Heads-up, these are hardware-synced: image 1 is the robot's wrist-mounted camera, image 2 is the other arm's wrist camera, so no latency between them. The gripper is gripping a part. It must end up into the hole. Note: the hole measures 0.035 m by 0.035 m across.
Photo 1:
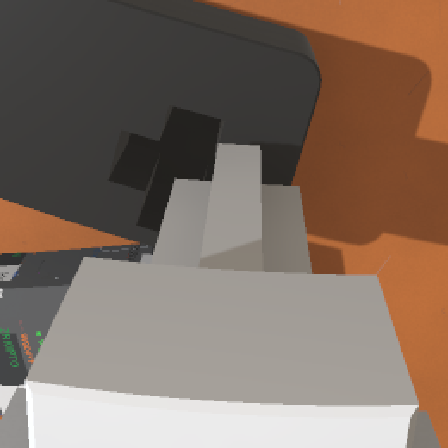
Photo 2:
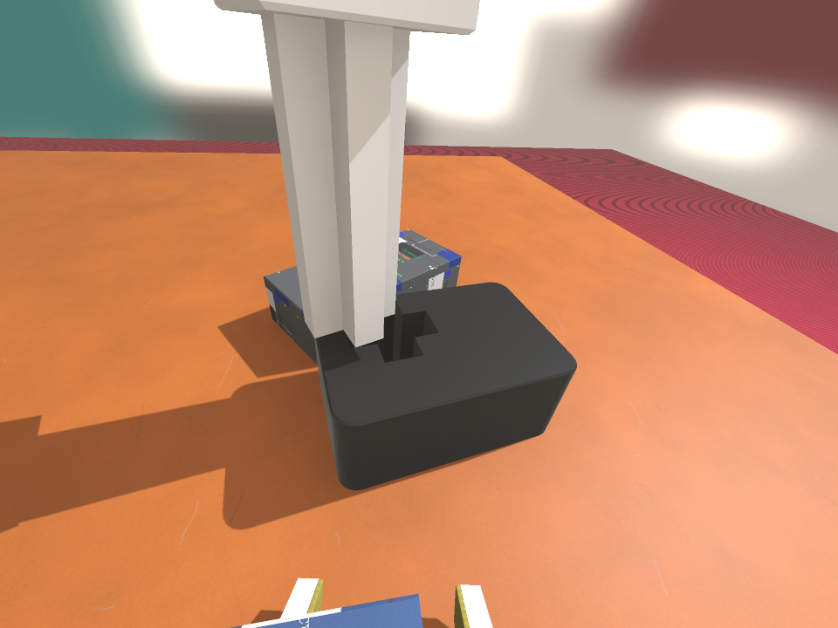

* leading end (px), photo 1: (235, 202)
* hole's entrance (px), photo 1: (179, 174)
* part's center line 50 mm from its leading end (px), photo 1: (230, 292)
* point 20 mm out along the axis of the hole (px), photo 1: (172, 201)
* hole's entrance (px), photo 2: (390, 328)
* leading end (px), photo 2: (351, 317)
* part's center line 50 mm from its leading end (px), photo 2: (345, 176)
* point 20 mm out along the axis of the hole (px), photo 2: (392, 285)
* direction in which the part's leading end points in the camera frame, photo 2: [-0.08, 0.79, 0.61]
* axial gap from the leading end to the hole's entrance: 8.1 mm
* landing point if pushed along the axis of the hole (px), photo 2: (351, 334)
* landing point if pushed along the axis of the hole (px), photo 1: (236, 191)

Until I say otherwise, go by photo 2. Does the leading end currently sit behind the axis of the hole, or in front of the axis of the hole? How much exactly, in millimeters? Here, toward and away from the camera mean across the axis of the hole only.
in front, 3.5 mm

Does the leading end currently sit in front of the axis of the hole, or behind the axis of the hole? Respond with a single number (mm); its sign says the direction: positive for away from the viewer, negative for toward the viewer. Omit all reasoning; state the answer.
-3.5

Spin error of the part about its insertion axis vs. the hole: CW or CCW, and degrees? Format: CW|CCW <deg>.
CCW 12

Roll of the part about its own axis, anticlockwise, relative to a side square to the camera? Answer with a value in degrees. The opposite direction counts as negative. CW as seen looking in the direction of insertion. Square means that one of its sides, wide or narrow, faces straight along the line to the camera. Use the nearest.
22

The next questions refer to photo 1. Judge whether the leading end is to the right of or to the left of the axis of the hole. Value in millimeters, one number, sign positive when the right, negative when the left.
15.2

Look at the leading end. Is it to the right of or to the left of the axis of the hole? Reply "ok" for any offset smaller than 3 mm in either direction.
right
